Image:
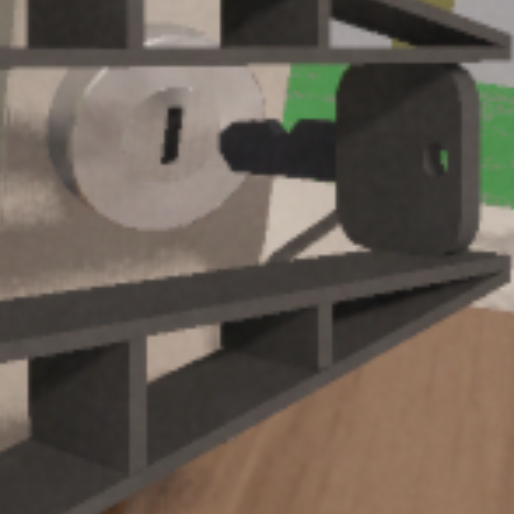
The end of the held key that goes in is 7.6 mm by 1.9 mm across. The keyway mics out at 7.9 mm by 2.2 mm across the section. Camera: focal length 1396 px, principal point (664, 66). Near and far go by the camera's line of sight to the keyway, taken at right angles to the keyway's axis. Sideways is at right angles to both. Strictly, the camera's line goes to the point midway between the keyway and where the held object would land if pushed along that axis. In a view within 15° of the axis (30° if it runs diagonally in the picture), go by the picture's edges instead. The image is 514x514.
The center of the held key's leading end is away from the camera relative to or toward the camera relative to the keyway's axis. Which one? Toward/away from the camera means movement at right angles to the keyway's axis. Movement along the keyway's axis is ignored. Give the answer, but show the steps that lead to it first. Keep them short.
Leading end at (224, 141), keyway at (172, 135)
Gap along the axis ≈ 7.6 mm
Pushed straight in, it lands at (198, 124)
Its miss has a component of 14.7 px away from the camera
Scale that way ≈ 6.5 px/mm
Offset = 14.7 / 6.5 = 2.3 mm
=> Away

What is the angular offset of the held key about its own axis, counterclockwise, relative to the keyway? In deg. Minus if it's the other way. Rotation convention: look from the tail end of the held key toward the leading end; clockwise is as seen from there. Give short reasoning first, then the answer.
Across its leading end, its midline runs from (224, 132) to (224, 149)
Matched to the keyway, that would run from (224, 132) to (224, 149)
So it's rolled about 0°
=> 0

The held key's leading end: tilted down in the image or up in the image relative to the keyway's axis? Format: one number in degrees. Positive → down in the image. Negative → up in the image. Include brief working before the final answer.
Leading end at (224, 141)
30 mm back along its center line: (371, 153)
If it were straight, that would be at (343, 218)
The difference has a component of 69.8 px up in the image
At about 8.59 px/mm, that's 69.8 / 8.59 = 8.1 mm
Its tail end leans asin(8.1 / 30) = 16° that way, so its leading end points down in the image
=> 16
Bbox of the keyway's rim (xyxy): [160, 107, 183, 163]
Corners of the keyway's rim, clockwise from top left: (167, 107), (183, 107), (176, 162), (160, 163)
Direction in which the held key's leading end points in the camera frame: [-0.78, -0.01, 0.63]
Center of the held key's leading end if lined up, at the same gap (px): (197, 152)
